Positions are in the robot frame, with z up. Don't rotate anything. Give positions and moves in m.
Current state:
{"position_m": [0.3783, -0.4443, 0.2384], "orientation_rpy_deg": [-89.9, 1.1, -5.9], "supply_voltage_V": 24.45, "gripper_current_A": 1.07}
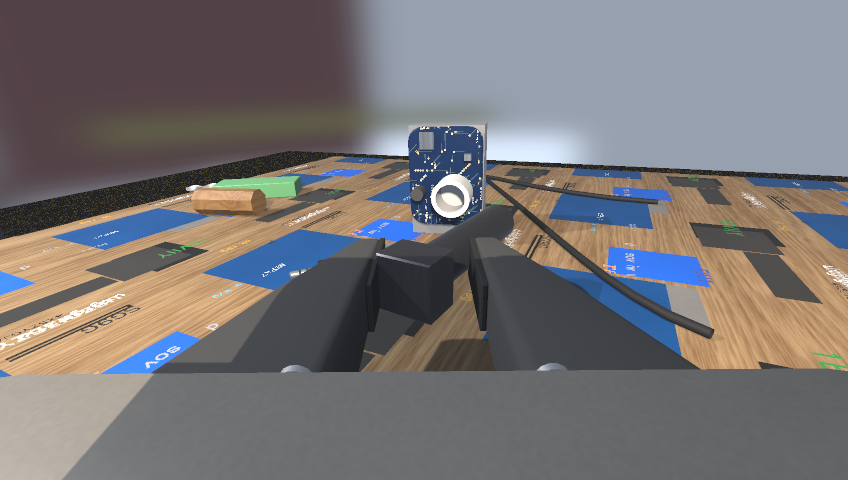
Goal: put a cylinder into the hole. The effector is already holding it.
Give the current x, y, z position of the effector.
[0.3783, -0.4443, 0.2384]
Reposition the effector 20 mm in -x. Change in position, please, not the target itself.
[-0.0200, 0.0000, 0.0000]
